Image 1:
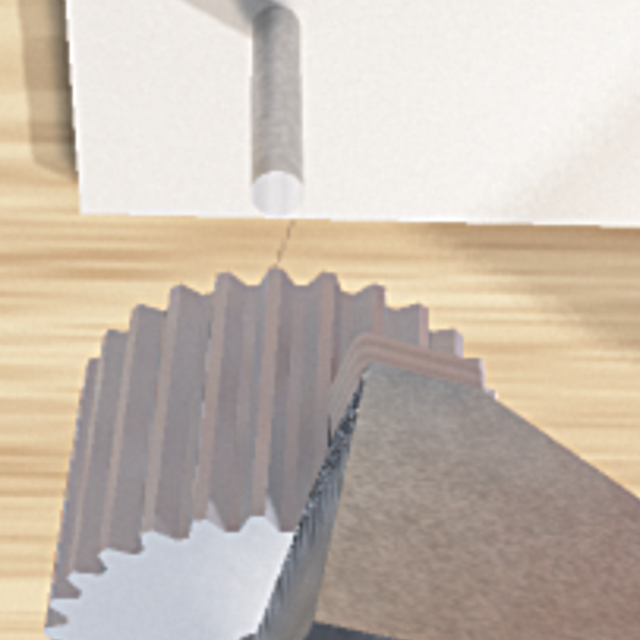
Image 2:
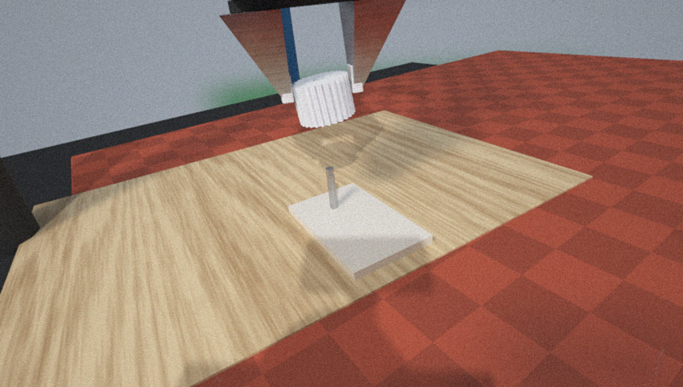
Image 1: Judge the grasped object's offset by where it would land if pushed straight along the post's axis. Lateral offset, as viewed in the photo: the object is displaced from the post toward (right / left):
Right
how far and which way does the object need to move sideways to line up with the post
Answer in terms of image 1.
0.9 mm left
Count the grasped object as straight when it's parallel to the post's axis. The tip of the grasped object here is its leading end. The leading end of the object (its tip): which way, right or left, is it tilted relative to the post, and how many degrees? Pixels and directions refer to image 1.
Right, 3°
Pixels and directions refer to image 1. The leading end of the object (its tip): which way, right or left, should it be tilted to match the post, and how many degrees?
Left, 3°
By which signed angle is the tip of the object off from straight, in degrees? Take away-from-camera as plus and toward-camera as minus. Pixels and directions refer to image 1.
-6°
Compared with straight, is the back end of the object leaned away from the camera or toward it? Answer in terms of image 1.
Away from the camera
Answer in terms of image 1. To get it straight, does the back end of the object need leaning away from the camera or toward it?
Toward the camera
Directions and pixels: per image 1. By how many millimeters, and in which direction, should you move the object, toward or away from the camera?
2.7 mm away from the camera
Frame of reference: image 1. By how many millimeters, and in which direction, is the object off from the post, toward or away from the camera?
2.7 mm toward the camera
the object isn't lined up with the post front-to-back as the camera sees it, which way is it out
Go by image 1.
forward, toward the camera
